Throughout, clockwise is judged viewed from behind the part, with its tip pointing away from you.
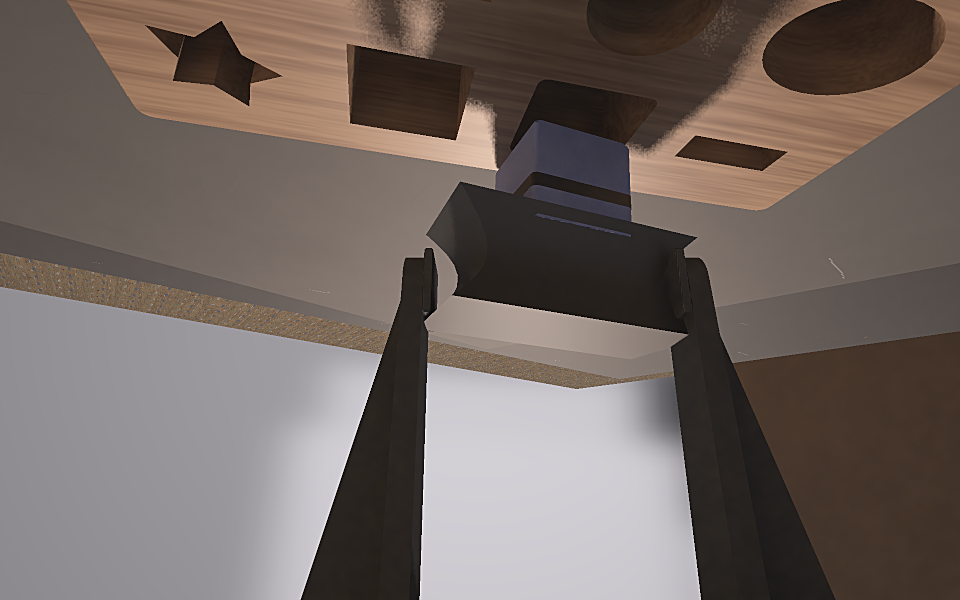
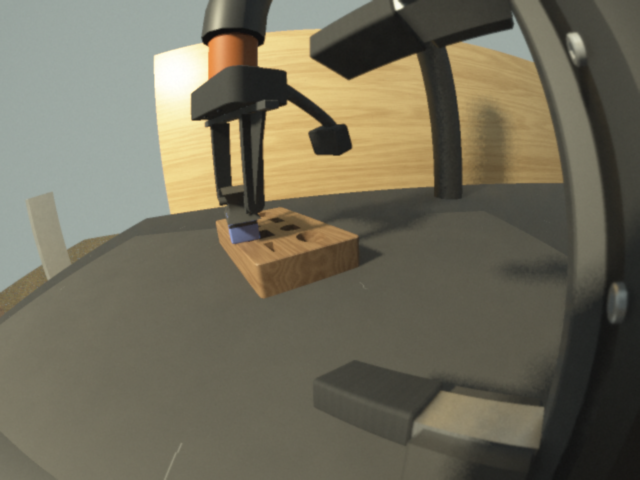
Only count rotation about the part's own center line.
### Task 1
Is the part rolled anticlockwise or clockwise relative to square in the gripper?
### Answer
clockwise

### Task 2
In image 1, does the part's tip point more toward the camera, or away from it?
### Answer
away

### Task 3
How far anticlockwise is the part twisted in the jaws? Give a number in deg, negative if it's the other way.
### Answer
-20
